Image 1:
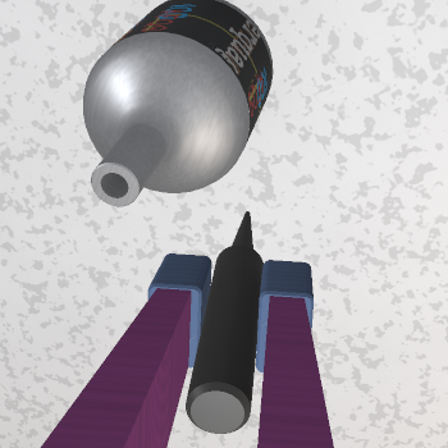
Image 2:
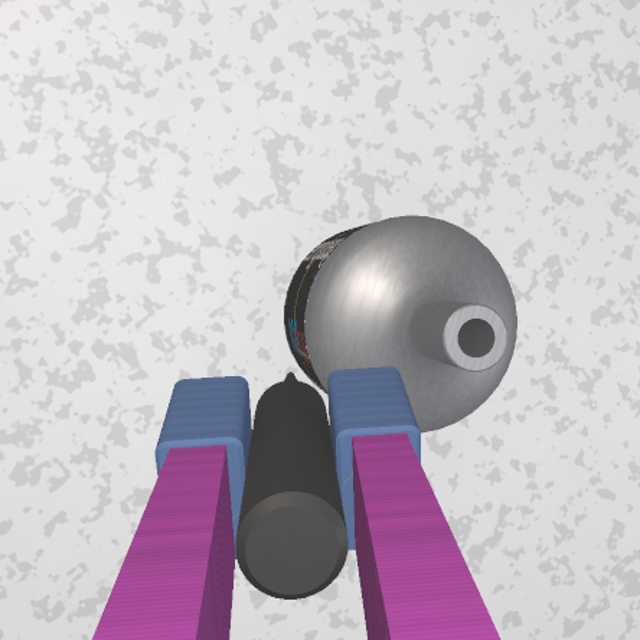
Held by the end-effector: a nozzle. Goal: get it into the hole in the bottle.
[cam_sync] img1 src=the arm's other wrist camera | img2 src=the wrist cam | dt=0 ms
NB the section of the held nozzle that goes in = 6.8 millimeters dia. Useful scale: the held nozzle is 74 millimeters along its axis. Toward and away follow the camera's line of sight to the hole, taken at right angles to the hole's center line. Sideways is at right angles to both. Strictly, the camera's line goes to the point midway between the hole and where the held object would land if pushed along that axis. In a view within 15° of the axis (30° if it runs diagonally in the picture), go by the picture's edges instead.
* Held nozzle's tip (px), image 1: (247, 213)
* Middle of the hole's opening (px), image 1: (114, 185)
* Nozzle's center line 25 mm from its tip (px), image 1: (240, 262)
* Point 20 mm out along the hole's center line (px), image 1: (87, 222)
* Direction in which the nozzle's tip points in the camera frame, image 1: [0.06, -0.38, 0.92]
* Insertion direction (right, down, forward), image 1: [0.18, -0.46, 0.87]
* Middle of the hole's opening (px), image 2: (476, 338)
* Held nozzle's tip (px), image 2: (290, 375)
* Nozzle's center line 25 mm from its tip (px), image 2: (290, 412)
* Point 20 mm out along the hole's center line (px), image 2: (513, 346)
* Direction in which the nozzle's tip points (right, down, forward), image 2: [-0.08, -0.11, 0.99]
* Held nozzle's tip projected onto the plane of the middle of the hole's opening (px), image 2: (283, 369)
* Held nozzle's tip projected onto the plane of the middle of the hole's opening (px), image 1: (255, 193)
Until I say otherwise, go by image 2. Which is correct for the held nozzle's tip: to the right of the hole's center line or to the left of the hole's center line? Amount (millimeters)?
40.3 mm left
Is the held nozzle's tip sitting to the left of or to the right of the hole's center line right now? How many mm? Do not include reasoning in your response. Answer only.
40.3 mm left
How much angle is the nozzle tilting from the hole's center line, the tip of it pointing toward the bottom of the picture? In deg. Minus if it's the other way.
-6
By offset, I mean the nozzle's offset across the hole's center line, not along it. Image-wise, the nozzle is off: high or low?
Low
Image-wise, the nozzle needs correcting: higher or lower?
Higher
